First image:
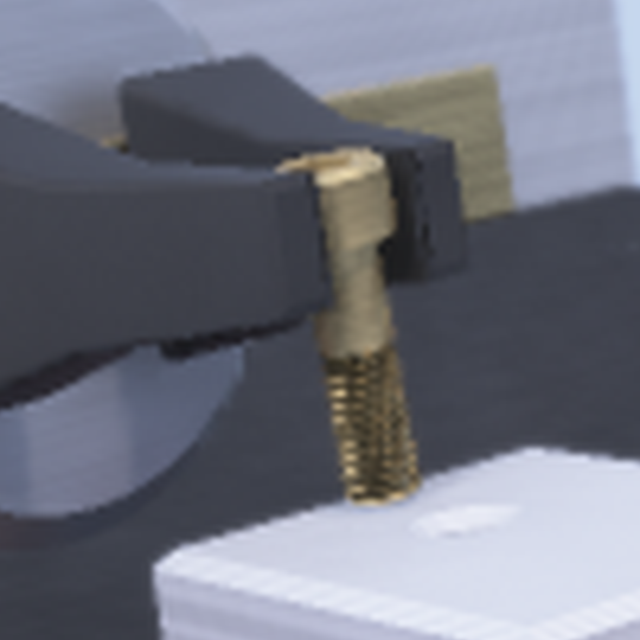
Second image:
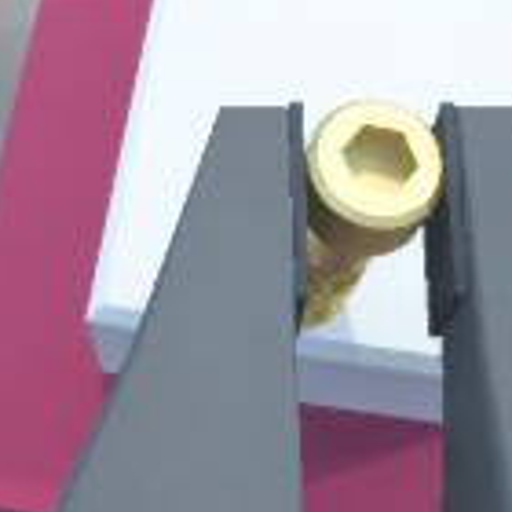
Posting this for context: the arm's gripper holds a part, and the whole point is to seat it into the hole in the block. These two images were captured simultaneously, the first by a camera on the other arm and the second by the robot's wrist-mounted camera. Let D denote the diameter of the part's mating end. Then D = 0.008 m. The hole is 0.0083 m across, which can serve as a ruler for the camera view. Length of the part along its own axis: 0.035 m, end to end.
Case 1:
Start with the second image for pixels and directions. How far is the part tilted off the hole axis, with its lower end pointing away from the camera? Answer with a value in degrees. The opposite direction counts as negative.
-3
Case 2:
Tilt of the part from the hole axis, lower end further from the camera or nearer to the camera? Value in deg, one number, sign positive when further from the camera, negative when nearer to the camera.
-3
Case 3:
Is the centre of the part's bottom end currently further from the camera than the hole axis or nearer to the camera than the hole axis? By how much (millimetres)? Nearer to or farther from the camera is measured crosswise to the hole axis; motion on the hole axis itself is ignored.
15.8 mm nearer
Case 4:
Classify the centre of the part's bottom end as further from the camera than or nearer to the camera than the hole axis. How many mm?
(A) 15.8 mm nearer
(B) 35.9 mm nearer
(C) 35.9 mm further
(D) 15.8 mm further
A
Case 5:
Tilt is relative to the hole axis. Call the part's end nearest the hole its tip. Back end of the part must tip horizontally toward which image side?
Left
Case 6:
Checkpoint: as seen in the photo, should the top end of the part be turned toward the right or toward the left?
left
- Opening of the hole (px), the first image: [467, 520]
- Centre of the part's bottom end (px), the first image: [384, 493]
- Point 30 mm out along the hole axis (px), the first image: [427, 215]
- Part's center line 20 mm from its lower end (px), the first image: [348, 305]
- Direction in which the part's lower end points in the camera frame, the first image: [0.16, 0.95, 0.26]
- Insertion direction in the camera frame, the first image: [0.12, 0.98, 0.16]
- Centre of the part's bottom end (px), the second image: [310, 294]
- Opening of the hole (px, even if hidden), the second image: [338, 170]
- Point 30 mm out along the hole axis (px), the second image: [368, 44]
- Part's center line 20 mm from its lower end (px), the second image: [346, 224]
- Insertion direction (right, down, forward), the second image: [0.00, 0.40, 0.92]
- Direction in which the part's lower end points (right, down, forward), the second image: [-0.10, 0.43, 0.90]
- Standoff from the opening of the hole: 0.8 mm
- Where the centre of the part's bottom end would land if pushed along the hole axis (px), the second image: [309, 296]
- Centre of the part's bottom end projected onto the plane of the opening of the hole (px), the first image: [385, 501]
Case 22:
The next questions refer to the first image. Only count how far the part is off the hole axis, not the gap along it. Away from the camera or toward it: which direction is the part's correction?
Toward the camera.
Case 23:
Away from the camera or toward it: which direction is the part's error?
Away from the camera.
